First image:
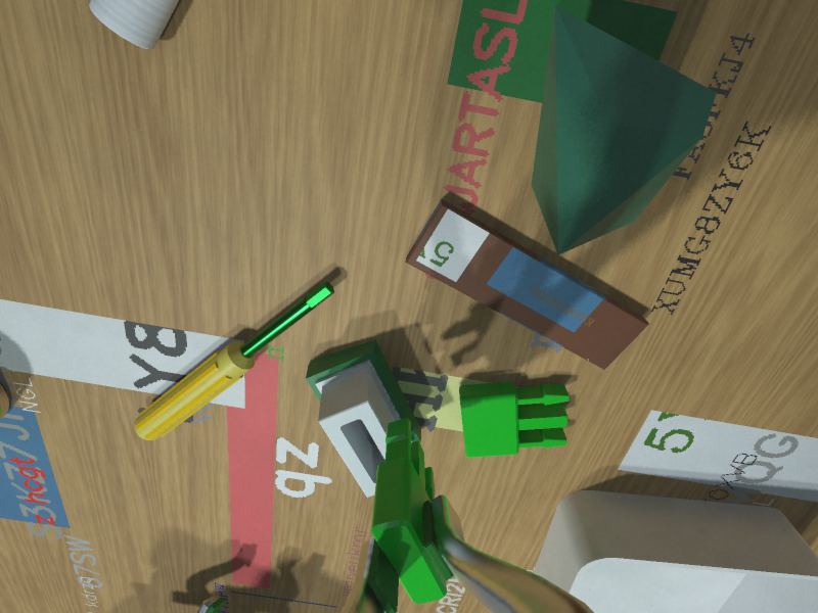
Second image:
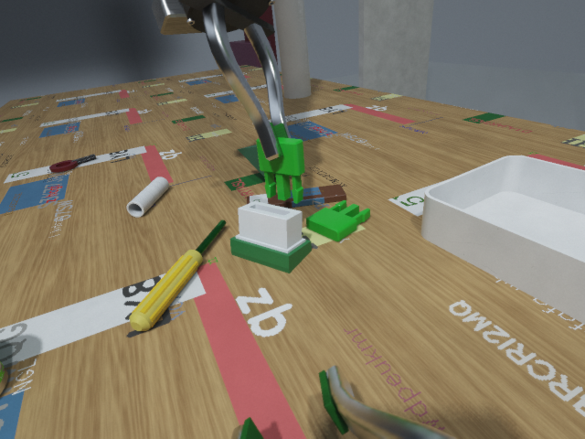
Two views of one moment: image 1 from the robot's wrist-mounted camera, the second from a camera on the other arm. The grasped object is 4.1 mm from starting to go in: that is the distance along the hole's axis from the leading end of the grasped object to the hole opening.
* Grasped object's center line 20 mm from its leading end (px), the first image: (411, 495)
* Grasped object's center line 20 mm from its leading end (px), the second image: (282, 171)
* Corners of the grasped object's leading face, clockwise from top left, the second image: (266, 197), (273, 193), (303, 199), (297, 203)
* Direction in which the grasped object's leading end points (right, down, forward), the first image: [0.00, -0.43, 0.90]
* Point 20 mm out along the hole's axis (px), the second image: (269, 181)
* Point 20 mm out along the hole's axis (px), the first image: (369, 497)
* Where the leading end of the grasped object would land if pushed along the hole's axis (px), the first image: (409, 440)
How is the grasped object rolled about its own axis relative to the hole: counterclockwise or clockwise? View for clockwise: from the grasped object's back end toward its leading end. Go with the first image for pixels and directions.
Clockwise
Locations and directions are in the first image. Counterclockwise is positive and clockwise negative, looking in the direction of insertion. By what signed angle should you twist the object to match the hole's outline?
+2°
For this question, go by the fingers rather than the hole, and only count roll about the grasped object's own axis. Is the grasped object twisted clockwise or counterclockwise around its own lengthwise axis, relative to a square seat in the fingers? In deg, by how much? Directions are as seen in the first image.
10° clockwise
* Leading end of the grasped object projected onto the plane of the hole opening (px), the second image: (284, 203)
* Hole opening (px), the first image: (367, 452)
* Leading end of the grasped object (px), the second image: (284, 198)
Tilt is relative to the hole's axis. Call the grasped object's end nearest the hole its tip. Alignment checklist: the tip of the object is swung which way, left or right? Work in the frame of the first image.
right
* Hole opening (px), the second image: (269, 209)
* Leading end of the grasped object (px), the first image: (411, 448)
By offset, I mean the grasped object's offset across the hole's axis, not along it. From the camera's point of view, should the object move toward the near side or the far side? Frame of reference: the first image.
Toward the far side.
